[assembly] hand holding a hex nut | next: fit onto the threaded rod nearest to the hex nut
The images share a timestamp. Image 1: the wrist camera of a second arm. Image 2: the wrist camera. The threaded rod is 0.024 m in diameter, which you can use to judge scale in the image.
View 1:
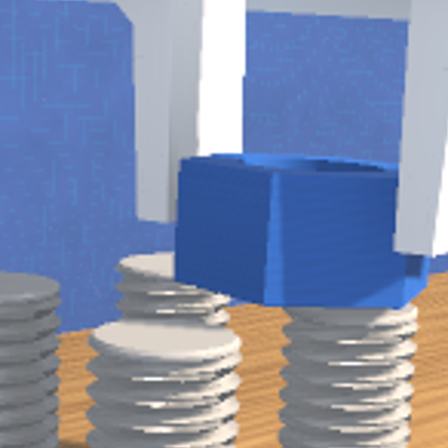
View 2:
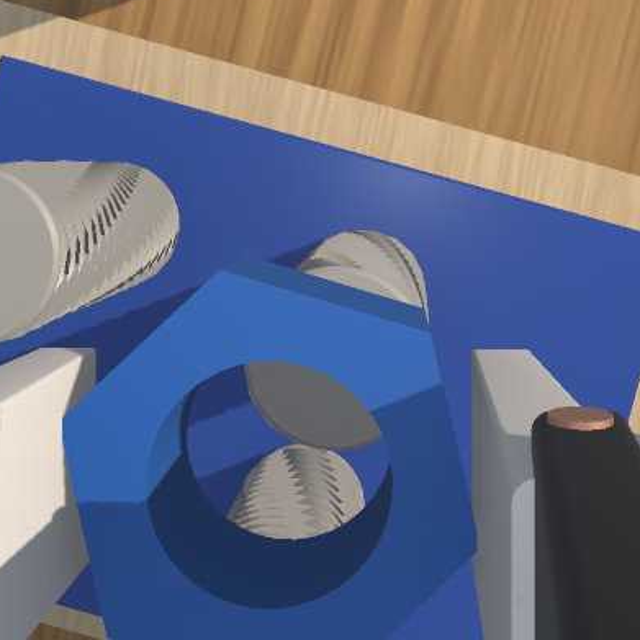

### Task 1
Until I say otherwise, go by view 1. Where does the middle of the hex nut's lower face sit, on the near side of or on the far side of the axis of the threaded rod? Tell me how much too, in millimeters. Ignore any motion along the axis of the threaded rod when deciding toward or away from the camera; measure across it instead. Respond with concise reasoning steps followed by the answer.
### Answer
Leading end at [302, 284], threaded rod at [350, 304]
Gap along the axis ≈ 3.9 mm
Pushed straight on, it lands at [300, 307]
Its miss has a component of 6.0 px to the near side
Scale that way ≈ 1.17 px/mm
Offset = 6.0 / 1.17 = 5.1 mm
Answer: Near side, 5.1 mm
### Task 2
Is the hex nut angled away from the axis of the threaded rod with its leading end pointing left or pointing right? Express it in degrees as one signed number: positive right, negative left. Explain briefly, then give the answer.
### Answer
Leading end at [302, 284]
20 mm back along its center line: [310, 166]
If it were straight, that would be at [307, 166]
The difference has a component of 2.8 px right
At about 6.04 px/mm, that's 2.8 / 6.04 = 0.5 mm
Its back end leans asin(0.5 / 20) = 1° that way, so its leading end points left
Answer: -1
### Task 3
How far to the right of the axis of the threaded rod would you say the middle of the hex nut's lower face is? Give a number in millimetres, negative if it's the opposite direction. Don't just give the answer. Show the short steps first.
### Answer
Leading end at [302, 284], threaded rod at [350, 304]
Gap along the axis ≈ 3.9 mm
Pushed straight on, it lands at [300, 307]
Its miss has a component of 49.7 px left
Scale that way ≈ 5.87 px/mm
Offset = 49.7 / 5.87 = 8.5 mm
Answer: -8.5
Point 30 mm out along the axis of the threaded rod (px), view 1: [360, 129]
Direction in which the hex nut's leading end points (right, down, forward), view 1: [-0.06, 0.98, 0.18]
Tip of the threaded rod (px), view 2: [336, 359]
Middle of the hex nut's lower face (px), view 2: [290, 435]
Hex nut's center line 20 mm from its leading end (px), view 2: [269, 483]
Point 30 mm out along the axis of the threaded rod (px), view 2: [312, 419]
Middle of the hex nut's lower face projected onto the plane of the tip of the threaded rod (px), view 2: [293, 427]
